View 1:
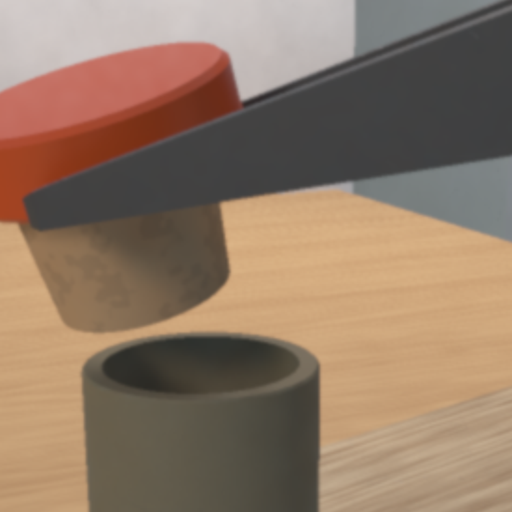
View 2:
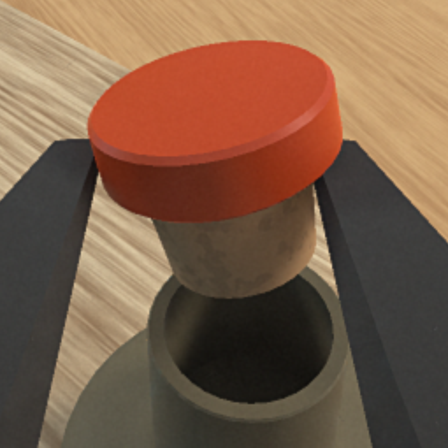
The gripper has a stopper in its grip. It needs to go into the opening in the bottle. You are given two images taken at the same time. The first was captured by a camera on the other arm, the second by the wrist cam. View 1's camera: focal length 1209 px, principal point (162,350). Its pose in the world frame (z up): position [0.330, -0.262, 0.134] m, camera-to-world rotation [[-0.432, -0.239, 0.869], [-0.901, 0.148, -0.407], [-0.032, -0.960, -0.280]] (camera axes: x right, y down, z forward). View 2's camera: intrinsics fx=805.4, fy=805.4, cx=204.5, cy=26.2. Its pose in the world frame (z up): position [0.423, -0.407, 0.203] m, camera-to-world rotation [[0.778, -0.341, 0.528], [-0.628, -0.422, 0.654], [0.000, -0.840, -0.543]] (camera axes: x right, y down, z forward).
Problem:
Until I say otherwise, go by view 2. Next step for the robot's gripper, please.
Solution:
Swing the stopper's rear end 12° to the right and 10° nearer to the camera, pivoting on its leading end. Shift the stopper 1.6 mm to the right and 7.9 mm nearer to the camera. Then push it straight in.
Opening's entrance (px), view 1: (200,362)
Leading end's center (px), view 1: (144,291)
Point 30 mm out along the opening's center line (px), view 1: (195,162)
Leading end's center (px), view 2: (242,246)
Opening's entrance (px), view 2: (248,324)
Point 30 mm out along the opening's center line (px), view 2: (253,202)
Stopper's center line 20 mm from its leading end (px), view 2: (221,150)
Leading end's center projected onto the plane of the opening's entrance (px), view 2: (241,288)
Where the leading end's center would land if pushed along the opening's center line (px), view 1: (147,362)
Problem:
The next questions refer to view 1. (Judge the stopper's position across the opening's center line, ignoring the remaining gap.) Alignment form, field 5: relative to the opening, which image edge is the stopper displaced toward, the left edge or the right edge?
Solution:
Left edge
